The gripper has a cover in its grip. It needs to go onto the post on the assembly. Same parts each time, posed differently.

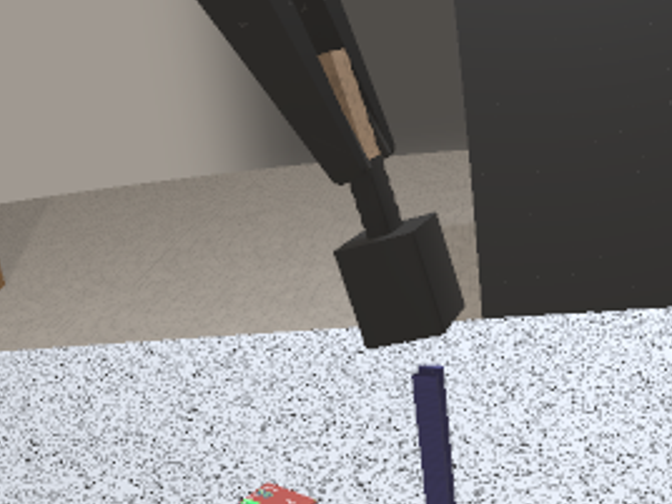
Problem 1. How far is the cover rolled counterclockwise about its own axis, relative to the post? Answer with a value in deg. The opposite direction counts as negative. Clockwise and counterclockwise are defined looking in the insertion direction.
1
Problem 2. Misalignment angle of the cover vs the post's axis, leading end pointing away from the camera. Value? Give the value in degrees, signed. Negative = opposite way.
-8
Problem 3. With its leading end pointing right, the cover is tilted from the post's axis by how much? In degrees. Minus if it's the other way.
11
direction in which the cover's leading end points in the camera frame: [0.31, 0.91, 0.27]

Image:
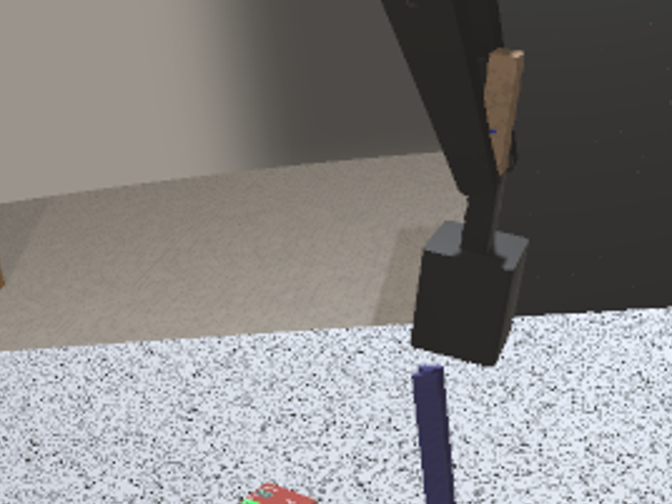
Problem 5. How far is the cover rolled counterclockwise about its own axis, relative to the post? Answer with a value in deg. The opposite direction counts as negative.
2
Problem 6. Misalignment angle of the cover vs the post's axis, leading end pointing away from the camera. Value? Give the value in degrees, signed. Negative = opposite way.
5
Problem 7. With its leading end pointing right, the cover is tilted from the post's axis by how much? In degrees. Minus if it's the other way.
-13
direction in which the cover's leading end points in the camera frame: [-0.11, 0.86, 0.49]

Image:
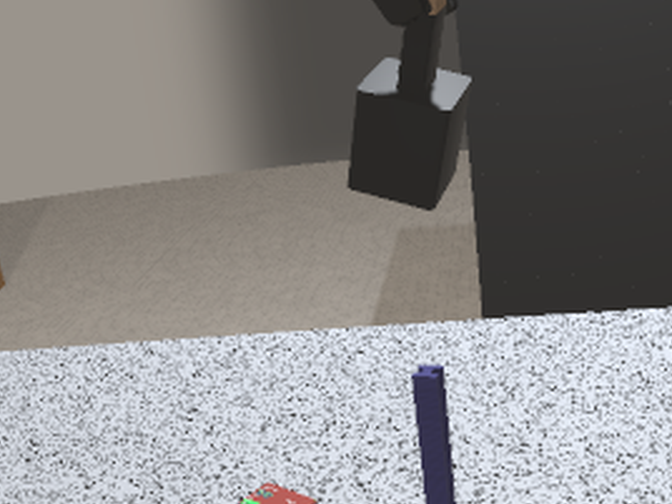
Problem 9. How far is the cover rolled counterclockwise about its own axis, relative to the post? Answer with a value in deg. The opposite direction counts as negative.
2
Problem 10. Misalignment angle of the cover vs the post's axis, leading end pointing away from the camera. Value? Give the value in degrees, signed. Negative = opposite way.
17
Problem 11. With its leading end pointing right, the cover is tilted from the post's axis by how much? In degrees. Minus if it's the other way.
-12
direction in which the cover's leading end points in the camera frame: [-0.11, 0.75, 0.66]

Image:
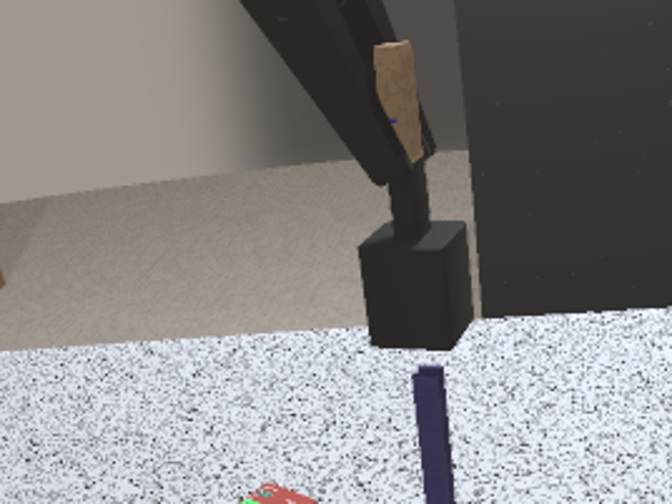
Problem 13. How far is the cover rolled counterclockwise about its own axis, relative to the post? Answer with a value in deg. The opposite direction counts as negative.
0
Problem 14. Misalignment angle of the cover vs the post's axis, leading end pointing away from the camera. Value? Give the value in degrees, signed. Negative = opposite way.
0
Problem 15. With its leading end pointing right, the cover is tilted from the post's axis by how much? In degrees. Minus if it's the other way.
0
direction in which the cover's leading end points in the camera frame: [0.11, 0.91, 0.41]

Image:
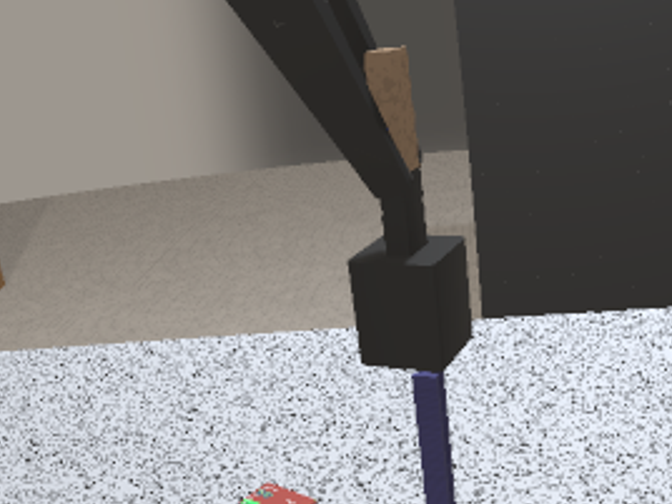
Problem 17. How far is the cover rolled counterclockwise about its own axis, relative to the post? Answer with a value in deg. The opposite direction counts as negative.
-4
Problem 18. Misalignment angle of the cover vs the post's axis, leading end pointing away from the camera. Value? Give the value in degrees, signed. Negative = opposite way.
-1
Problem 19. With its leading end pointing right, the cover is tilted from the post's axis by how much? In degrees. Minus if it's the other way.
0
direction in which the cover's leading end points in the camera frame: [0.11, 0.91, 0.39]
